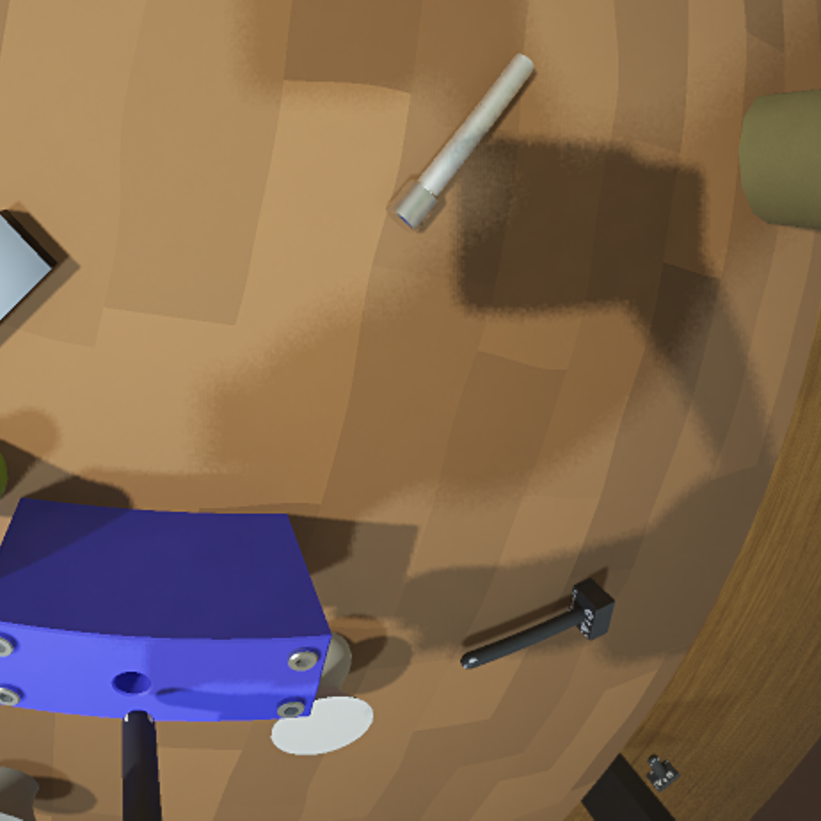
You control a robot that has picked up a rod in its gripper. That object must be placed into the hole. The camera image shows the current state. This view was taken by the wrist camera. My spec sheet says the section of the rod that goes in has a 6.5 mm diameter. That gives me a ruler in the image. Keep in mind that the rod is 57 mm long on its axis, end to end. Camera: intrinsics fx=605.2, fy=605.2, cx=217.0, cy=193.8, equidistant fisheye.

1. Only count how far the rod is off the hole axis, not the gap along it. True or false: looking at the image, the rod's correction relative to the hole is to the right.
False
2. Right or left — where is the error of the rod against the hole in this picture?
Right
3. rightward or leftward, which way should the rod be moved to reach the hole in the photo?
leftward
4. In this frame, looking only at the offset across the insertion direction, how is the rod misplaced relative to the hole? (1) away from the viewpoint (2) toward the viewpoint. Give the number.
1
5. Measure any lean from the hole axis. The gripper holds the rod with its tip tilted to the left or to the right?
The tip is tilted to the left.
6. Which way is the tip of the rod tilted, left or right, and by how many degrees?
Left, 2 degrees
